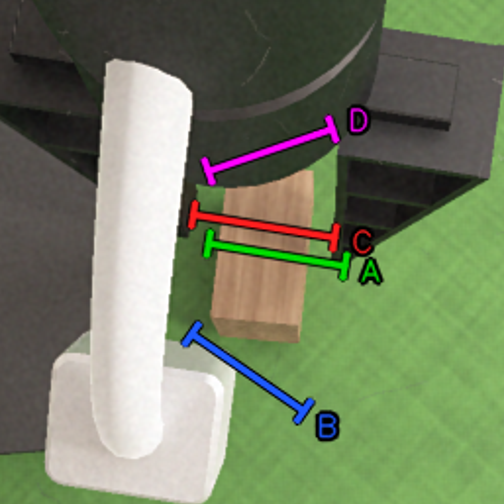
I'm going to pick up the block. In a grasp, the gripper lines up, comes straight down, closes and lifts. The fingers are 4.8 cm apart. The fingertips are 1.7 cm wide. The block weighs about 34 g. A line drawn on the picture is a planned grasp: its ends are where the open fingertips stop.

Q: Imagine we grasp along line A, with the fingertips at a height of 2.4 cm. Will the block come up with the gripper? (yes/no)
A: yes
